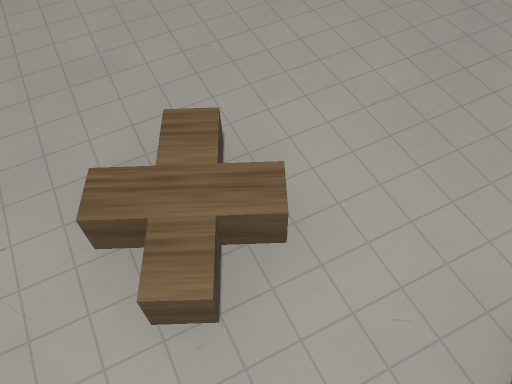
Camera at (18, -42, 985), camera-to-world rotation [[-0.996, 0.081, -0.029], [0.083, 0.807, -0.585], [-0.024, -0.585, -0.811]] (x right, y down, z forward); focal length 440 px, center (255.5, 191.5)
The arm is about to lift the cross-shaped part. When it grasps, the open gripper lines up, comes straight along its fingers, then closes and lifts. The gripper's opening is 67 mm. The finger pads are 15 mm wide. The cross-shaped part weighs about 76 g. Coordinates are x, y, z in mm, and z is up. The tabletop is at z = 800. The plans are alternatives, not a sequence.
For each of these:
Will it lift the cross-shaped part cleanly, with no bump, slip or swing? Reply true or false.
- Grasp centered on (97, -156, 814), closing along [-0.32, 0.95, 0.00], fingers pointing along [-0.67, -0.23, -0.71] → false
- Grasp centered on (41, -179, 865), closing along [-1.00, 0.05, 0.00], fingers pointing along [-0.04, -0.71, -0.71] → false
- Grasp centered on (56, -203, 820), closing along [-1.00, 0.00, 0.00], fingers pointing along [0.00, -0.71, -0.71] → true
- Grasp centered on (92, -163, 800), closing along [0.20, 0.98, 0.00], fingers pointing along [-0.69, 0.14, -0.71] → false
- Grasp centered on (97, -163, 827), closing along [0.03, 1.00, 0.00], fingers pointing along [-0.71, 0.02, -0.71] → false
